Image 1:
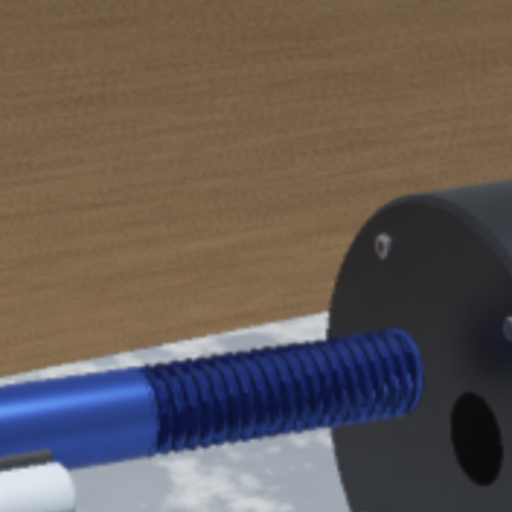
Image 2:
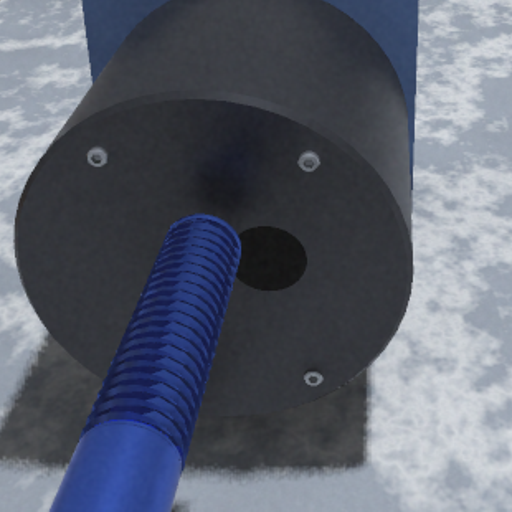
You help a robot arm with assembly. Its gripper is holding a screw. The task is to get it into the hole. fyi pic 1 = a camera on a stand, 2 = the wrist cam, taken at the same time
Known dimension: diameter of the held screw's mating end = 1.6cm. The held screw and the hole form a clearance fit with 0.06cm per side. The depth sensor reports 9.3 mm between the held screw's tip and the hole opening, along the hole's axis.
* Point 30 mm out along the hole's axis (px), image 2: (245, 365)
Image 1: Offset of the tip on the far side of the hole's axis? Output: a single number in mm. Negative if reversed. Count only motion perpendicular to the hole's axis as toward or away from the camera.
4.7
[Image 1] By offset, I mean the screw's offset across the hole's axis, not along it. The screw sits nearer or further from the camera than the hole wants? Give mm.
Further, 4.7 mm.
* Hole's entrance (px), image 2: (267, 259)
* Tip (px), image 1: (402, 371)
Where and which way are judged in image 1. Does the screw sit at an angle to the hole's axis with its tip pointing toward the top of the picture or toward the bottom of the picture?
Down
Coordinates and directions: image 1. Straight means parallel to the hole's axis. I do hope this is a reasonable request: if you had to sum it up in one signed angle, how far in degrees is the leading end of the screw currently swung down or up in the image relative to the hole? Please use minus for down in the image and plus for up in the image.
-2.1°
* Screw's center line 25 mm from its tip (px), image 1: (279, 390)
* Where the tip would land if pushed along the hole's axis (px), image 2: (212, 217)
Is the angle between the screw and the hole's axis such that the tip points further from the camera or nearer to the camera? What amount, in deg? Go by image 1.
0.9° further
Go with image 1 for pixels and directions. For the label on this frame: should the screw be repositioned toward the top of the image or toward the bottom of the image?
Bottom
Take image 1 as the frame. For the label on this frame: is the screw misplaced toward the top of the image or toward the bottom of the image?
Top
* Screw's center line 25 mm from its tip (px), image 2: (173, 331)
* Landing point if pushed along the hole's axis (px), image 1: (446, 362)
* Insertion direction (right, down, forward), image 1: [0.82, -0.14, 0.55]
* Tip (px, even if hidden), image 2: (203, 245)
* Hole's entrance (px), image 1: (476, 439)
